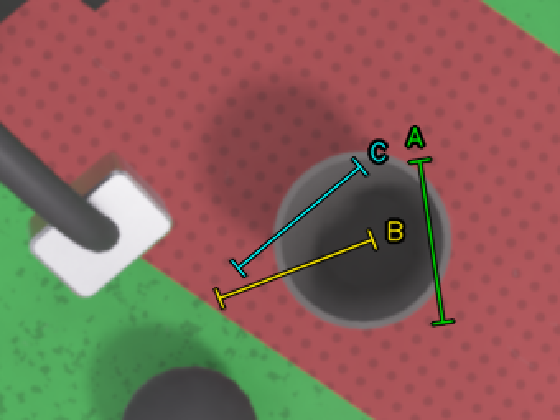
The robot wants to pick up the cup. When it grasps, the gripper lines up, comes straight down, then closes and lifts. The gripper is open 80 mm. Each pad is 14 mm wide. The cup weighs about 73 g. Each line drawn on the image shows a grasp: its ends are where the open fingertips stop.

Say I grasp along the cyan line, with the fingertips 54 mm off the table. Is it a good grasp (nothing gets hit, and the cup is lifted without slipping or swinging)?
No
